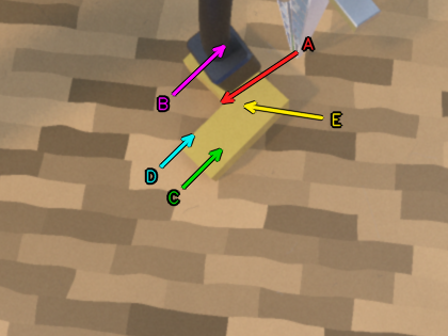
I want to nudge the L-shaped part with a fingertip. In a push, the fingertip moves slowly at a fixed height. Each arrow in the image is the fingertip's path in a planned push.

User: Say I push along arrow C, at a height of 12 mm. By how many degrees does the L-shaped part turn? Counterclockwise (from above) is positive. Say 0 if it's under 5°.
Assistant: 7
